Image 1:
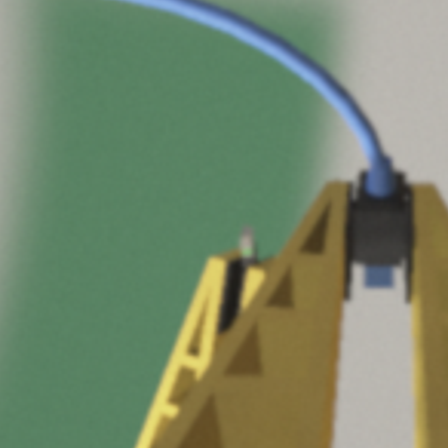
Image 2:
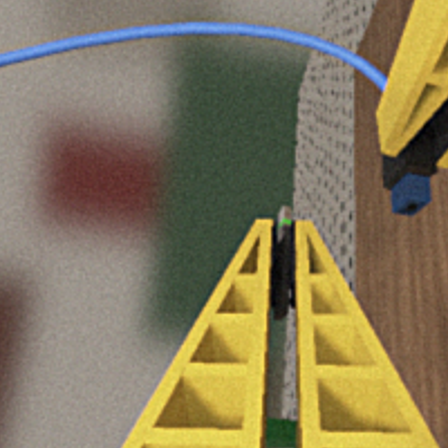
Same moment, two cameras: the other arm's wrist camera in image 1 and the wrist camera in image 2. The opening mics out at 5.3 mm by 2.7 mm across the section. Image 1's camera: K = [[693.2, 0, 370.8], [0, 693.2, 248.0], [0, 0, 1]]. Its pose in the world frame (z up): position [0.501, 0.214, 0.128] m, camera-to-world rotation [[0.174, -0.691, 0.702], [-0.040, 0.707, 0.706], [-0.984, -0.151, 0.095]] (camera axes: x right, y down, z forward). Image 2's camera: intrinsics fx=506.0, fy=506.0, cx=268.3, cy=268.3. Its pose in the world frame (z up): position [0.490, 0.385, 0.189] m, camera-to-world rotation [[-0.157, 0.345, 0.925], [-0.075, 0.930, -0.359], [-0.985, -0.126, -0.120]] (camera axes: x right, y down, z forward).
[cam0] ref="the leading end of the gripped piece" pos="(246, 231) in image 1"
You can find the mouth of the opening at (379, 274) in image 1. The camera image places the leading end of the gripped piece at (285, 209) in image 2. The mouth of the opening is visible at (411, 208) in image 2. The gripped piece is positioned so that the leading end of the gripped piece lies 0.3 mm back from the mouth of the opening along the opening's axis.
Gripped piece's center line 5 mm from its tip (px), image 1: (248, 247)
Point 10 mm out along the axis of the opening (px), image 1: (378, 305)
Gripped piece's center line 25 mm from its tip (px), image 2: (281, 298)
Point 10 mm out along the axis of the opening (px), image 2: (413, 243)
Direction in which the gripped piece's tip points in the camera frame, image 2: [0.05, -0.92, 0.39]
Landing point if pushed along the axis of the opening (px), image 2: (285, 208)
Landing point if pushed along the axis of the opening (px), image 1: (246, 230)
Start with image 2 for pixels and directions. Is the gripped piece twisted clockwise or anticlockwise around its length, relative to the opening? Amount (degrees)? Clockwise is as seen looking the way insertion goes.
Unclear from this view: probably between 28° clockwise and 15° anticlockwise. A closer look or another angle would help.
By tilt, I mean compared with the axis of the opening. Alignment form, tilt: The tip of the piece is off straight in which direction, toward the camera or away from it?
The tip is off straight by 2° away from the camera.
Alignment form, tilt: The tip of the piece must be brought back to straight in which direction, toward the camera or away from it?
The tip must be brought back 2° toward the camera.
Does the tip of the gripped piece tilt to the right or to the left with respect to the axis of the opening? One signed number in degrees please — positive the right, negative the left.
0
